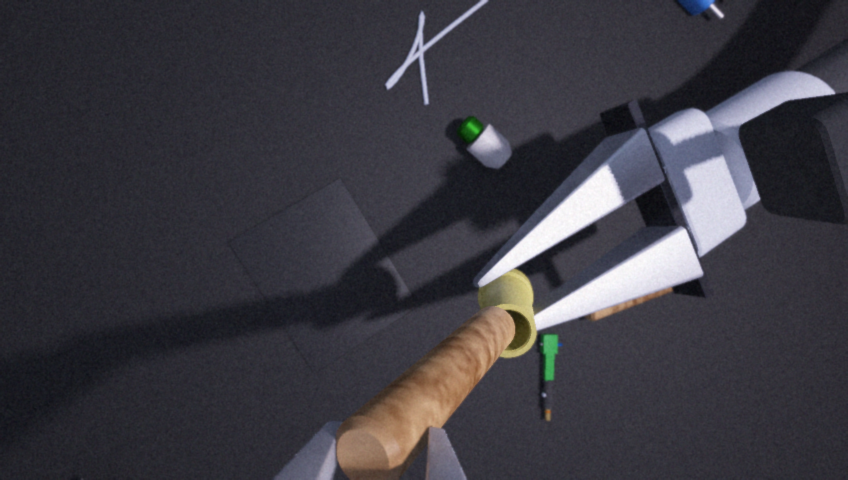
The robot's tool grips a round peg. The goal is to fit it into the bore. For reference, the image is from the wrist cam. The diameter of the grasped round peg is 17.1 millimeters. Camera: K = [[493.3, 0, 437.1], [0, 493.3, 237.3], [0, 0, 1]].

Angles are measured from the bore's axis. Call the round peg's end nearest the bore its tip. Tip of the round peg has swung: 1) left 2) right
2
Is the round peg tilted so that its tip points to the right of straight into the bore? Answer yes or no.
yes
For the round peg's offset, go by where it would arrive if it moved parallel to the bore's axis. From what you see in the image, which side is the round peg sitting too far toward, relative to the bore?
The left
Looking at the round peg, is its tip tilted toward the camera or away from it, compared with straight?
away
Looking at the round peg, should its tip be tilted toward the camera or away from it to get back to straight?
toward
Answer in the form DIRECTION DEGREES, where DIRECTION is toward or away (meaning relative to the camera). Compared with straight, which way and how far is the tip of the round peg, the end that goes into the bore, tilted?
away 6
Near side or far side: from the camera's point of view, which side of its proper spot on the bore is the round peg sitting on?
Near side
